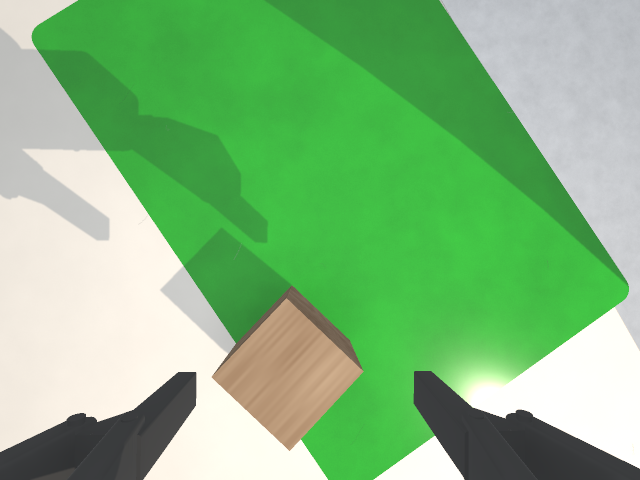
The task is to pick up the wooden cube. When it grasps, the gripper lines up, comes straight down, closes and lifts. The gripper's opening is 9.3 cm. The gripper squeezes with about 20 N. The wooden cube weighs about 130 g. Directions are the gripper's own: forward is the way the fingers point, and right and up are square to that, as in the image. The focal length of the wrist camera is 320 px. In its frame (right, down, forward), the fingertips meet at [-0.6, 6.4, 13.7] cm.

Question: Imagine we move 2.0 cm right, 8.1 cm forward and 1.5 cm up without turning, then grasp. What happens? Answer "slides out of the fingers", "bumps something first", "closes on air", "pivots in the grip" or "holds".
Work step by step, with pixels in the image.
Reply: Open fingertips: [268, 314] and [404, 314]
Their height above the table: 2.0 cm
Way in: a finger hits the wooden cube at [245, 341].
Answer: bumps something first

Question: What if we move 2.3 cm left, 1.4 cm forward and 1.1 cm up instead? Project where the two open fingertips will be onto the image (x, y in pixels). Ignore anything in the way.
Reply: [156, 352] and [355, 351]

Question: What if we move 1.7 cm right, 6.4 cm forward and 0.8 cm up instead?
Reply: [259, 330] and [406, 330]

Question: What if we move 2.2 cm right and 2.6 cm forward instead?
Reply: [257, 365] and [438, 365]

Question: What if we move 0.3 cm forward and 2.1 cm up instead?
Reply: [199, 336] and [411, 336]

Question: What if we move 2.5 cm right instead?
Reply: [256, 388] and [470, 387]

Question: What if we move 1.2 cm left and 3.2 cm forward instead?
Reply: [193, 361] and [370, 361]

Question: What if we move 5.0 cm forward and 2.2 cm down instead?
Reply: [226, 388] and [385, 387]

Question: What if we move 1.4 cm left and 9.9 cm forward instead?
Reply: [223, 328] and [350, 328]
